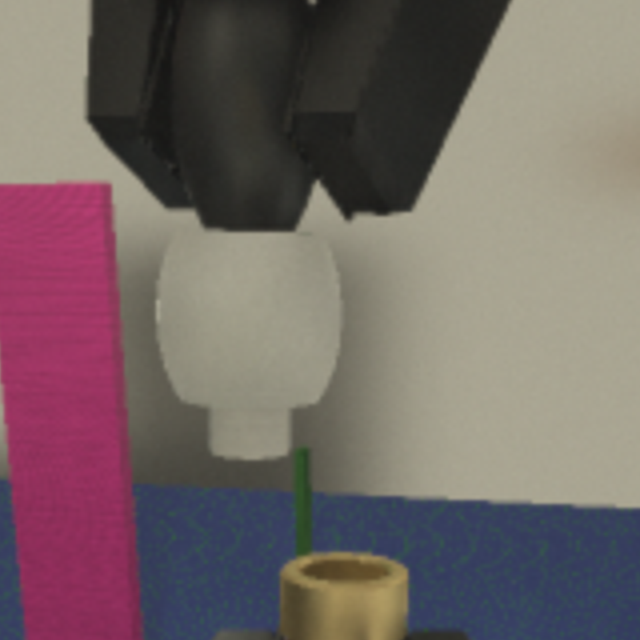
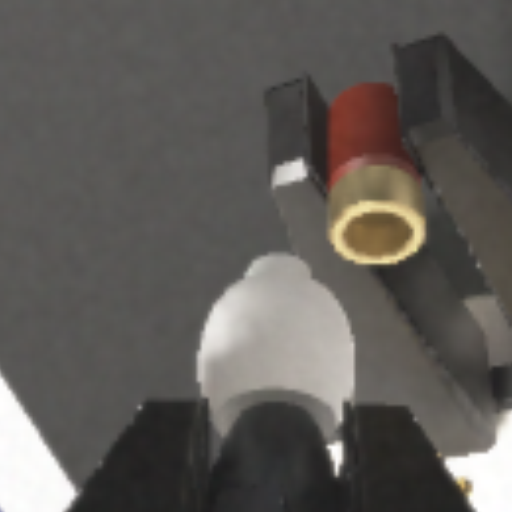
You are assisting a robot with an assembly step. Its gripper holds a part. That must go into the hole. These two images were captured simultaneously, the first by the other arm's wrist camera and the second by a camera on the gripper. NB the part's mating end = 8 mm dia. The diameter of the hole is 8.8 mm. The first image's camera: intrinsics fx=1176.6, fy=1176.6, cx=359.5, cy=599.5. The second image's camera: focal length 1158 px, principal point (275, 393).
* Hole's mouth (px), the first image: (344, 568)
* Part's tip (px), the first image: (249, 452)
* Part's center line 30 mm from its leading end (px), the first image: (249, 137)
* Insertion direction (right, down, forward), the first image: [-0.03, 0.95, 0.30]
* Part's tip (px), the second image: (279, 273)
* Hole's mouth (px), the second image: (377, 235)
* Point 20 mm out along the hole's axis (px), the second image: (381, 361)
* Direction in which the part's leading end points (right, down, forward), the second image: [0.02, -0.84, 0.55]
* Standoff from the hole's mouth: 9.7 mm
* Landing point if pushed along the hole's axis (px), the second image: (280, 214)
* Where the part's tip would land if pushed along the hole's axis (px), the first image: (250, 543)
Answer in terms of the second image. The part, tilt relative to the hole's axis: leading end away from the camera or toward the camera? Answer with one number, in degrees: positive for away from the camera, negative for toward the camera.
0
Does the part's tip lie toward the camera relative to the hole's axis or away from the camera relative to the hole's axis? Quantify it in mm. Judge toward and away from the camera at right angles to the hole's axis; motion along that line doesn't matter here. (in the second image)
Toward, 4.3 mm
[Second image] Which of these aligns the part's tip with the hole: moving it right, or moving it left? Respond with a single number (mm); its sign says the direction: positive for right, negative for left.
12.4
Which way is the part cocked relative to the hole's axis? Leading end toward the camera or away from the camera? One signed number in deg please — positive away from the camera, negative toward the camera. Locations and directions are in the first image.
0
